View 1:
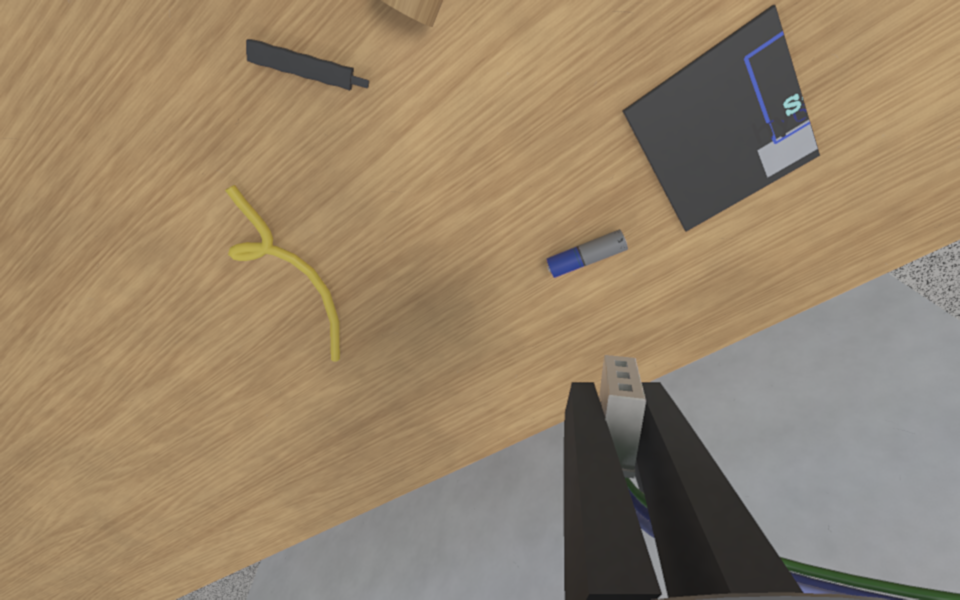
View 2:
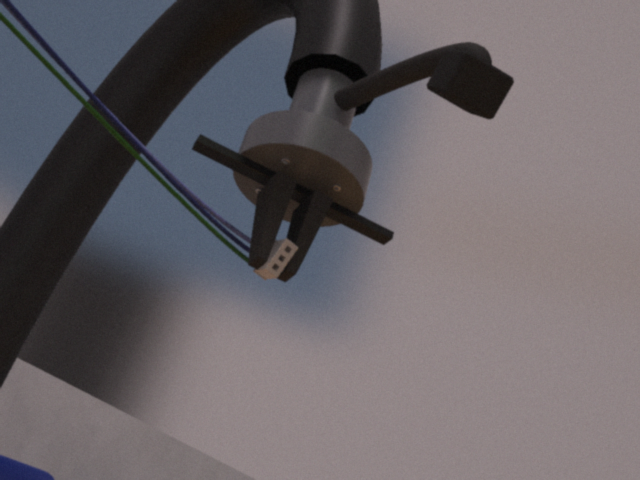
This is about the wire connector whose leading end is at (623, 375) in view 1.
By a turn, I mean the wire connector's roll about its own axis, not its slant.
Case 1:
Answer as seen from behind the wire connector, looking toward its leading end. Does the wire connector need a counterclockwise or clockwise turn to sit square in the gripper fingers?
clockwise
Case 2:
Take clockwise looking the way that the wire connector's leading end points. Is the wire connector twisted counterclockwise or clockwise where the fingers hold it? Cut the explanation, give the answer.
counterclockwise
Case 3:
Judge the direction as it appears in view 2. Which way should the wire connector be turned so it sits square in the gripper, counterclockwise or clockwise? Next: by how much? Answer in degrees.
12.3 degrees counterclockwise
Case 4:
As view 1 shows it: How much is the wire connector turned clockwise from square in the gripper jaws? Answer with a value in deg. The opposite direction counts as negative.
12.3
